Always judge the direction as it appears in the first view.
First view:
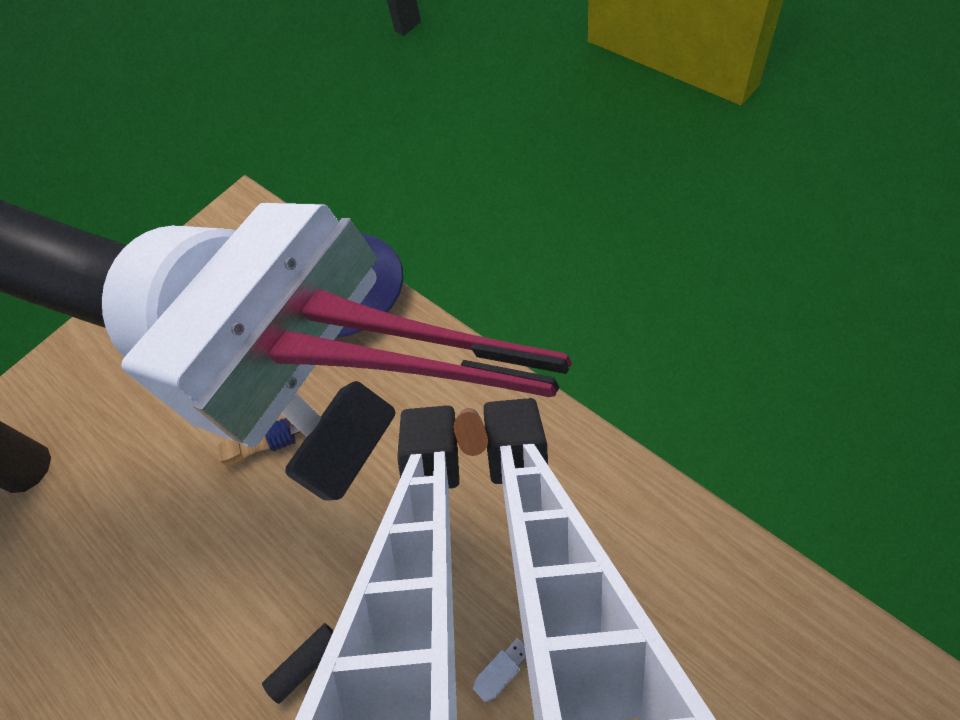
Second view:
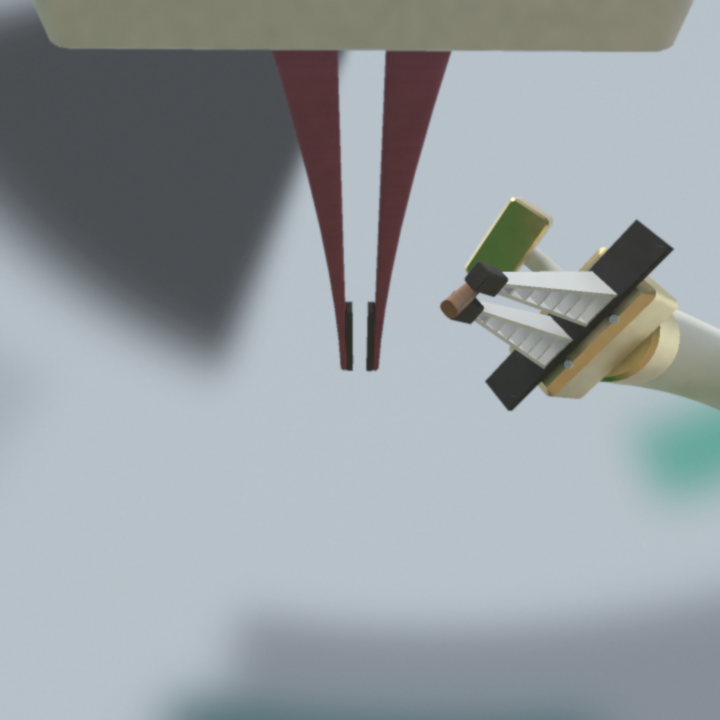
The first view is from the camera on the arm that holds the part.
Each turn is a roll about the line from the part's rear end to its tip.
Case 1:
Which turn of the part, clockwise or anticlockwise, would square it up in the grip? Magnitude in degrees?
12° clockwise
